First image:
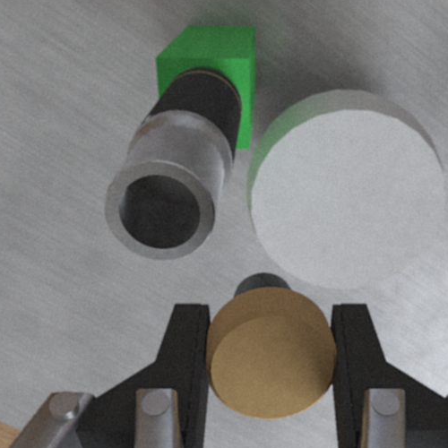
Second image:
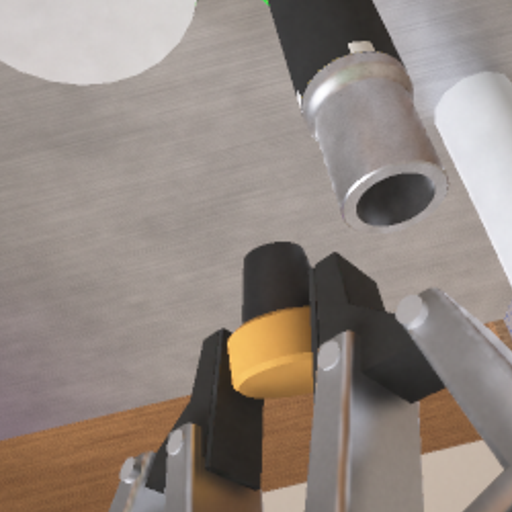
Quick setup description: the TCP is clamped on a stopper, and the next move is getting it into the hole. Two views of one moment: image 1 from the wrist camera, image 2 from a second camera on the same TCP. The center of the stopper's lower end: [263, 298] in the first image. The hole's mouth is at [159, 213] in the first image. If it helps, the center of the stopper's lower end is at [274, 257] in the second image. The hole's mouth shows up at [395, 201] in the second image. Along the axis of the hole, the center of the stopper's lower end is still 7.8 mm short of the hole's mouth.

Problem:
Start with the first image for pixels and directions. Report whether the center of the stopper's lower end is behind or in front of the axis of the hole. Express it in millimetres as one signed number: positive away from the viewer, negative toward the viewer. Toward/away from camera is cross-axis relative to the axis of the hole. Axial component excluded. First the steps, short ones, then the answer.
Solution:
The first image: leading end at [263, 298], hole at [159, 213]
The second image: leading end at [274, 257], hole at [395, 201]
Let g be the gap along the axis, d the offset away from the first image's camera, and s the offset to the right in the first image
s ≈ 26.2 mm
In the first image it looks 9.1 mm out along the axis: 0.44 g + 0.87 d - 0.2 s = 9.1
In the second image it looks 1.9 mm out along the axis: 0.81 g - 0.57 d + 0.1 s = 1.9
Solving: g = 7.9 mm, d = 12.5 mm
=> +12.5

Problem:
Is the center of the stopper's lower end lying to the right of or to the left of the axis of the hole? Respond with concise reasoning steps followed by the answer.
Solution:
Leading end at [263, 298], hole at [159, 213]
Gap along the axis ≈ 7.8 mm
Pushed straight in, it lands at [263, 281]
Its miss has a component of 114.7 px to the right
Scale that way ≈ 4.37 px/mm
Offset = 114.7 / 4.37 = 26.2 mm
=> Right

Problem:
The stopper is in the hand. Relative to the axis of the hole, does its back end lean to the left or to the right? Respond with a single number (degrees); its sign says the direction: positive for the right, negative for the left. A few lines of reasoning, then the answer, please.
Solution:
Leading end at [263, 298]
20 mm back along its center line: [270, 348]
If it were straight, that would be at [262, 354]
The difference has a component of 6.4 px to the right
At about 5.11 px/mm, that's 6.4 / 5.11 = 1.3 mm
Its back end leans asin(1.3 / 20) = 4° that way, so its leading end points to the left
=> +4

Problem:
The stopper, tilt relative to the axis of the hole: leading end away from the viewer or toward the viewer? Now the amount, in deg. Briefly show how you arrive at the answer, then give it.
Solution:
Leading end at [263, 298]
20 mm back along its center line: [270, 348]
If it were straight, that would be at [262, 354]
The difference has a component of 6.7 px toward the viewer
At about 4.19 px/mm, that's 6.7 / 4.19 = 1.6 mm
Its back end leans asin(1.6 / 20) = 5° that way, so its leading end points away from the viewer
=> 5 degrees away
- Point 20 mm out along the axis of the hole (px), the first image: [142, 255]
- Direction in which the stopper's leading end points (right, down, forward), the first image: [-0.08, -0.40, 0.91]
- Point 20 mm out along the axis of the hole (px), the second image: [424, 275]
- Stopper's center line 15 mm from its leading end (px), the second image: [286, 322]
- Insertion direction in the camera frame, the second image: [-0.19, -0.79, 0.58]
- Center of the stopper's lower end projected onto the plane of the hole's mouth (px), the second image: [268, 229]
